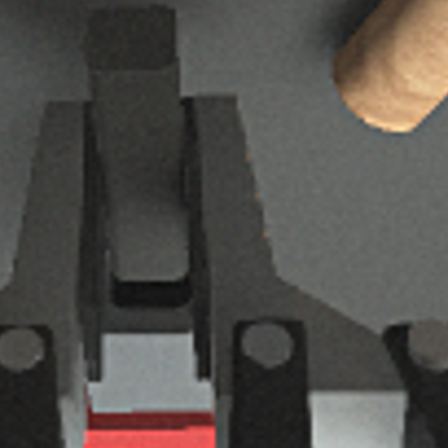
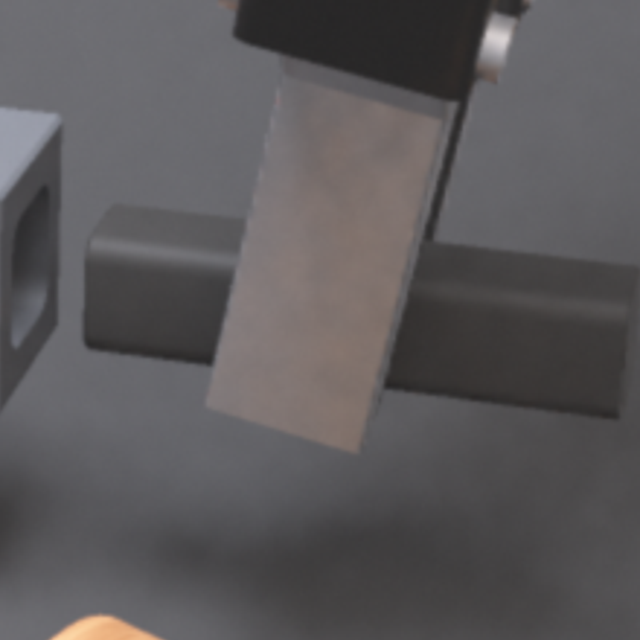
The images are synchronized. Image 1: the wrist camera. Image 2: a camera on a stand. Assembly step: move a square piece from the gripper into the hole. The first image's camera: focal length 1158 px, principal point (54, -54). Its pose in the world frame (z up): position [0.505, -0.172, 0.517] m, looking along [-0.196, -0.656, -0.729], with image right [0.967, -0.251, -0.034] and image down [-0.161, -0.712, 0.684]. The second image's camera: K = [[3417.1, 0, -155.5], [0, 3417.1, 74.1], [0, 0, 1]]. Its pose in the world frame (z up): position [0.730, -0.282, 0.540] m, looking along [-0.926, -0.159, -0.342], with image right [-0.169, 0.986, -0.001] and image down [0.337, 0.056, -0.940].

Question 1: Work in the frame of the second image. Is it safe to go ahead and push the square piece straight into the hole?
Yes. It's lined up and straight, so push it straight in.
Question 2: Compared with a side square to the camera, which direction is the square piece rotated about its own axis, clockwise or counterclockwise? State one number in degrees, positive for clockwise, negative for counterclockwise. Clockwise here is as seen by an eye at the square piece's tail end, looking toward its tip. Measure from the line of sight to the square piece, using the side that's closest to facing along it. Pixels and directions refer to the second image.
-23.9
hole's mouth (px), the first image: (149, 271)
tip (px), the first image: (149, 248)
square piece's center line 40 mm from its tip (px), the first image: (132, 47)
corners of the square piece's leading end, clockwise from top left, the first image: (112, 217), (185, 215), (189, 281), (112, 282)
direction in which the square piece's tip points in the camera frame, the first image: [0.10, 0.73, 0.68]
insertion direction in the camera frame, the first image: [0.10, 0.73, 0.68]
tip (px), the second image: (98, 275)
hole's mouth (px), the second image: (30, 265)
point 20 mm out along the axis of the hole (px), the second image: (277, 297)
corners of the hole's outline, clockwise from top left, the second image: (50, 175), (47, 303), (10, 357), (12, 226)
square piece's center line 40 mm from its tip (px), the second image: (610, 340)
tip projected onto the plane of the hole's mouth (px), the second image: (29, 267)
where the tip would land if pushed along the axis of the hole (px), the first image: (151, 271)
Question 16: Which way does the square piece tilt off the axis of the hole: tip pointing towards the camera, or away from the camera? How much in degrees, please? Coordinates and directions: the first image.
away, 0.1 degrees
